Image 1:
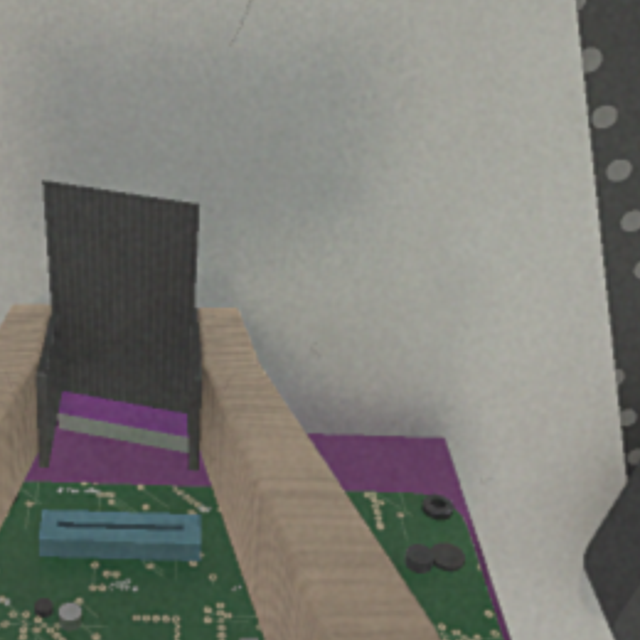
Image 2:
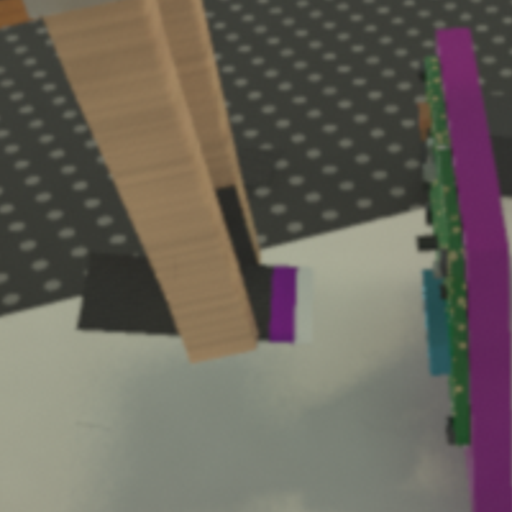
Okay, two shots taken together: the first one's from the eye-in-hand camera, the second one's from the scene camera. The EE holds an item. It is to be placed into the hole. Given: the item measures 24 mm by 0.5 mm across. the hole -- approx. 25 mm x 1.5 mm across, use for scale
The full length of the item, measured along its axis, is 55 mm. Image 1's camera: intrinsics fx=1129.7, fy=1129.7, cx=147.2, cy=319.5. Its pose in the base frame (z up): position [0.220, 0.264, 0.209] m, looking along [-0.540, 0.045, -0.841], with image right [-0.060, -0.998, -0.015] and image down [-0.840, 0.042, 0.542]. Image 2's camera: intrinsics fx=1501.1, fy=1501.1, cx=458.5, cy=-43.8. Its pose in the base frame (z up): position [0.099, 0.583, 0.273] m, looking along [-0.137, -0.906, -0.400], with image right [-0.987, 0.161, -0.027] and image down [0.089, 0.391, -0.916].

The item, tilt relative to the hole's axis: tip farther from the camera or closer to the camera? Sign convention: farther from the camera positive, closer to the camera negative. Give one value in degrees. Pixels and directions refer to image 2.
7
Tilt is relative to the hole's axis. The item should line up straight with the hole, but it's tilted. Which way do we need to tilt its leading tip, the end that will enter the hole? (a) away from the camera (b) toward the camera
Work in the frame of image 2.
b
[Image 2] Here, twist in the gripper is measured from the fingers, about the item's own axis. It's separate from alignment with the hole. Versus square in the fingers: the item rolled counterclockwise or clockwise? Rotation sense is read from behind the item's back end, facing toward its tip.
Clockwise
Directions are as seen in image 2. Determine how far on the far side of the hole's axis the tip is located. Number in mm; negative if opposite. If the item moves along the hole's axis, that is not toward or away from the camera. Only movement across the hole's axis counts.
-3.8
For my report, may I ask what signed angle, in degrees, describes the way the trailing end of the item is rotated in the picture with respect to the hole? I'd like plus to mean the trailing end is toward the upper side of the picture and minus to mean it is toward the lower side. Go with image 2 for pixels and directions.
+7°
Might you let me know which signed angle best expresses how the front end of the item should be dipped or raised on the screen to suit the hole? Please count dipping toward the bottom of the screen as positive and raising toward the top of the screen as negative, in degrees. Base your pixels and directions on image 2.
-7°
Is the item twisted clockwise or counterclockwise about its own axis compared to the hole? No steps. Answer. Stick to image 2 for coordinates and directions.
Clockwise
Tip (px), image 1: (123, 439)
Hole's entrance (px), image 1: (120, 525)
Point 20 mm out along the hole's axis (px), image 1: (122, 447)
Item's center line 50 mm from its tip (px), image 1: (120, 219)
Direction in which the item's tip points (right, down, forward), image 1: [-0.01, 0.74, 0.68]
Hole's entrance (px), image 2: (425, 320)
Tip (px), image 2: (312, 305)
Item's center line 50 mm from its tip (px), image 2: (104, 291)
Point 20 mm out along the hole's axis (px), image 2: (344, 326)
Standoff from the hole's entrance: 27.4 mm
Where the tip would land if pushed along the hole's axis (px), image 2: (424, 297)
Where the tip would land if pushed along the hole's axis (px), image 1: (120, 549)
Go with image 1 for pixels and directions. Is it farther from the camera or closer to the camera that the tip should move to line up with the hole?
Farther
